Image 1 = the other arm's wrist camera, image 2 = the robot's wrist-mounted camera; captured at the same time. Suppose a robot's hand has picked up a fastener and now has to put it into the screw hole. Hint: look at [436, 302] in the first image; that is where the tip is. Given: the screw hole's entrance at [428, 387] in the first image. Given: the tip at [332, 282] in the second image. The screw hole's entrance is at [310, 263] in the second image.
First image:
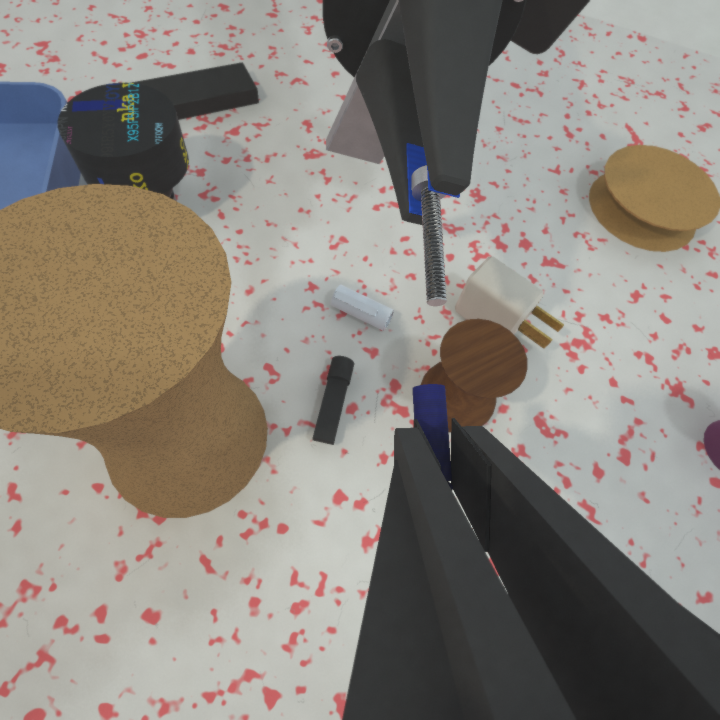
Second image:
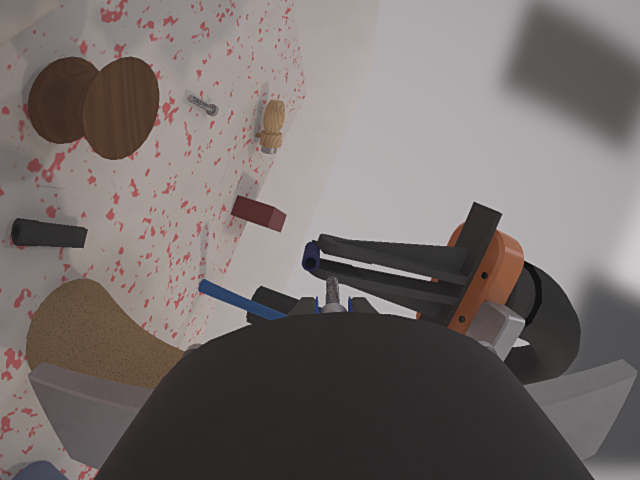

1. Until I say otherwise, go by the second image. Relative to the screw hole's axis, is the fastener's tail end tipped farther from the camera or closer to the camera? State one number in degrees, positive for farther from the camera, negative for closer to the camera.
-1
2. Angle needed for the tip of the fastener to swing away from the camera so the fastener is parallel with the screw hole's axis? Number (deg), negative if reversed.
-1
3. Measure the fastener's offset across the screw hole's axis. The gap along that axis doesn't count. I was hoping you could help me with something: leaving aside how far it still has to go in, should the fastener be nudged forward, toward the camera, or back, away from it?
forward
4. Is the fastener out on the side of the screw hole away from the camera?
Yes
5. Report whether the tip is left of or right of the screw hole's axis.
right
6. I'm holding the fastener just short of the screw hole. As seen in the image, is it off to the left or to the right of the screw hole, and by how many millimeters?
To the right, 9.4 mm
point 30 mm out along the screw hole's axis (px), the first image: [421, 276]
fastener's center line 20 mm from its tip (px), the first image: [432, 229]
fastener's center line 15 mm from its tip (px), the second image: [332, 296]
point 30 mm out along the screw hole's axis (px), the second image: [307, 289]
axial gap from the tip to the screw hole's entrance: 18.8 mm
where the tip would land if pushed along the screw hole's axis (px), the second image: [331, 266]
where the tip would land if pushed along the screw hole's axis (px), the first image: [442, 379]
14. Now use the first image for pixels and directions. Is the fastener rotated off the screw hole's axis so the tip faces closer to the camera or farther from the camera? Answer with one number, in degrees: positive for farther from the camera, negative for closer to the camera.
-1
